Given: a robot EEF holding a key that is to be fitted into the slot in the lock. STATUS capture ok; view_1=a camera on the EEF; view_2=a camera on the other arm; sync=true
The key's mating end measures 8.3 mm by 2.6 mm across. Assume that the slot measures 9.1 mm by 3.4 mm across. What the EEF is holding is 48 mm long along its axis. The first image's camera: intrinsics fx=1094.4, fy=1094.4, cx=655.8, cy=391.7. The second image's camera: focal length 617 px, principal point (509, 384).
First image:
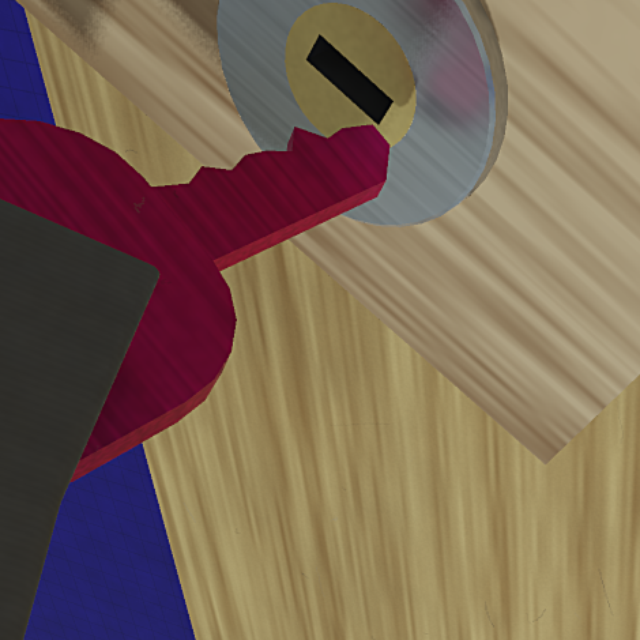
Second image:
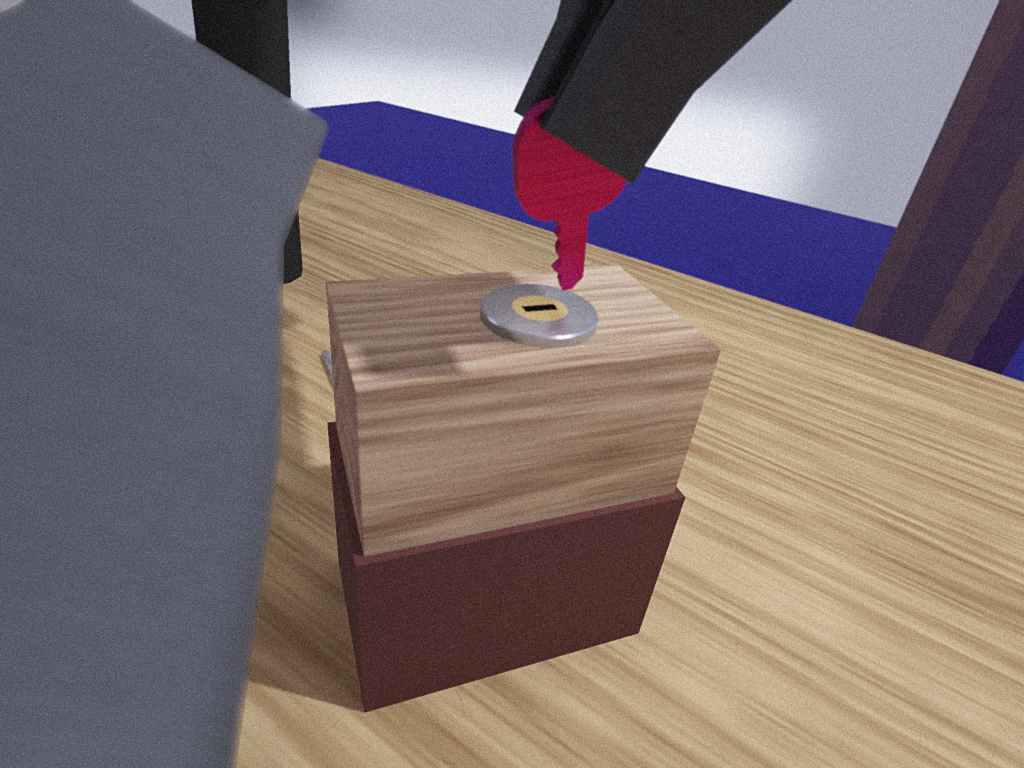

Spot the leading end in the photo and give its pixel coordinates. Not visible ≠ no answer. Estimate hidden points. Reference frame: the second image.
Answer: (565, 287)
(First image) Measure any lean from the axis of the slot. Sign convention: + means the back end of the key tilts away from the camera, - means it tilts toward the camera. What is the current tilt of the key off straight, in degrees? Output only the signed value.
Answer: +14
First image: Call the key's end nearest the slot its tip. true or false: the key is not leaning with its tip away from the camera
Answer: true
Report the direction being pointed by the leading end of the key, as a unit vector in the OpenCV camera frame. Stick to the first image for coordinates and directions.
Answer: [0.58, -0.47, 0.67]
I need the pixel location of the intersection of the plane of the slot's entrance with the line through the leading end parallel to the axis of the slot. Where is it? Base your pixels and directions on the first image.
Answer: (406, 125)
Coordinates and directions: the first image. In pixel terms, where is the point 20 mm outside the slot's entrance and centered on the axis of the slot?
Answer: (211, 152)
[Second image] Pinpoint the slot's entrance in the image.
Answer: (539, 308)
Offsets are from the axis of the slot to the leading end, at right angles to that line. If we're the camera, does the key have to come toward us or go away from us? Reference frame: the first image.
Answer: away from us
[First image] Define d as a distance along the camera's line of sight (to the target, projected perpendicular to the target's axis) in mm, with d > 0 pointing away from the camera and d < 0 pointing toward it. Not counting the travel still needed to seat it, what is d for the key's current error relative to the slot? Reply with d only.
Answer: -3
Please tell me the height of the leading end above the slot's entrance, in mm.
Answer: 5 mm
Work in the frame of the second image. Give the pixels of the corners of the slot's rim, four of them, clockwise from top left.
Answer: (521, 306), (553, 303), (558, 309), (525, 312)
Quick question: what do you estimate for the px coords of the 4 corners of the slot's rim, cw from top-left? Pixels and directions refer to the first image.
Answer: (319, 33), (394, 101), (378, 125), (306, 59)
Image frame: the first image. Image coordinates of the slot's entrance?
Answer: (349, 80)
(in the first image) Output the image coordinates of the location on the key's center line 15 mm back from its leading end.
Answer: (241, 201)
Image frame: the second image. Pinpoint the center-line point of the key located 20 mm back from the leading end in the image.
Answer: (569, 218)
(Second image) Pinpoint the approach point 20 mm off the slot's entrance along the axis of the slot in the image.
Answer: (550, 232)
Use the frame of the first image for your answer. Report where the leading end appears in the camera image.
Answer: (377, 143)
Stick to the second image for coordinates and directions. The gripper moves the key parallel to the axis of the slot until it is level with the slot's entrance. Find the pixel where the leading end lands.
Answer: (562, 305)
